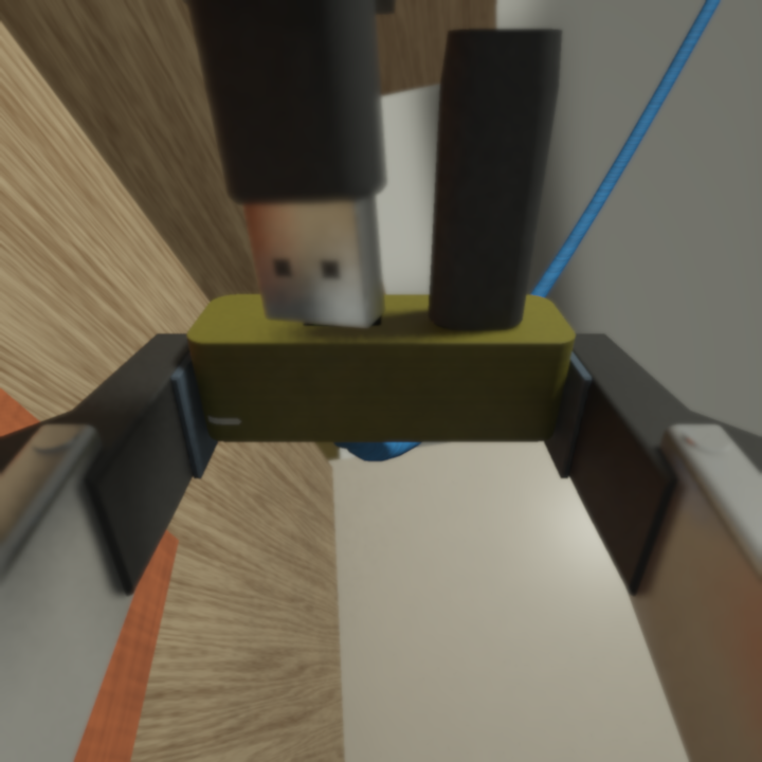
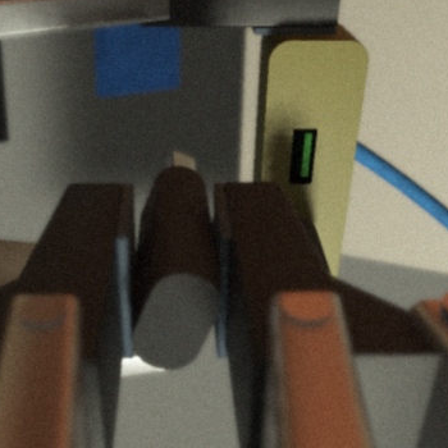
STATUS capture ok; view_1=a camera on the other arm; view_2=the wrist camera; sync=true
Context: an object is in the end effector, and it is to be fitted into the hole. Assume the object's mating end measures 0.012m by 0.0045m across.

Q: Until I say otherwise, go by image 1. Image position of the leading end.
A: (324, 315)
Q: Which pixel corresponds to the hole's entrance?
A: (342, 319)
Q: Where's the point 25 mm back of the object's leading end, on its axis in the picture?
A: (284, 28)
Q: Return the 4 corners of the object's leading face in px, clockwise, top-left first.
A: (264, 319), (287, 305), (385, 311), (368, 328)
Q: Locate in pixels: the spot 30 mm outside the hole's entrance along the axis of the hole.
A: (334, 111)
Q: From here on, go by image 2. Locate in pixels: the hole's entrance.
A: (302, 156)
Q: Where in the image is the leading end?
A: (172, 181)
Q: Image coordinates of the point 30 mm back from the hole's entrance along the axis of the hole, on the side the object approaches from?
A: (328, 224)
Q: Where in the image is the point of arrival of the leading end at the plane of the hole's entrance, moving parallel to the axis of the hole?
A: (174, 157)
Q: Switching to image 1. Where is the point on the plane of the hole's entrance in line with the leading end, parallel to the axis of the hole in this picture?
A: (331, 414)
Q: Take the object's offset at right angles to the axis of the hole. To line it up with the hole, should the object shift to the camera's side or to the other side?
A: the other side
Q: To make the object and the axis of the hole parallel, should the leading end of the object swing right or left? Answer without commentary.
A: left
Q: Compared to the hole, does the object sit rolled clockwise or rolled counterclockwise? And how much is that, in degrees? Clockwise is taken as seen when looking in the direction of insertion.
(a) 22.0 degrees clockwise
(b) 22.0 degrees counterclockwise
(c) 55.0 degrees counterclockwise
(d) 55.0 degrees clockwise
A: a
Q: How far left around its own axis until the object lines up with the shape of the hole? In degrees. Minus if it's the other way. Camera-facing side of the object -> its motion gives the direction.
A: -22.0
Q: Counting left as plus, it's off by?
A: 2 mm
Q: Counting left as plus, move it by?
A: -2 mm
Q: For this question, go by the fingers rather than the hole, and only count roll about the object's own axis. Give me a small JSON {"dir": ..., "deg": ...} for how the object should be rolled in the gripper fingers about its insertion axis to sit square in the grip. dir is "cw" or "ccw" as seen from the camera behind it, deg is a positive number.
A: {"dir": "ccw", "deg": 22.1}
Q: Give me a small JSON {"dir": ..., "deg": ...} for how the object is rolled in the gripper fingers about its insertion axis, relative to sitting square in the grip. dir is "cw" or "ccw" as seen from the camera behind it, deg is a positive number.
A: {"dir": "cw", "deg": 22.1}
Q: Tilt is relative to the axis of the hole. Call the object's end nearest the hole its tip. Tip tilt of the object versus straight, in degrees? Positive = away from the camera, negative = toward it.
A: -3.4°
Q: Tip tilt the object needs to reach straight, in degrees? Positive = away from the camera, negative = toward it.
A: +3.4°
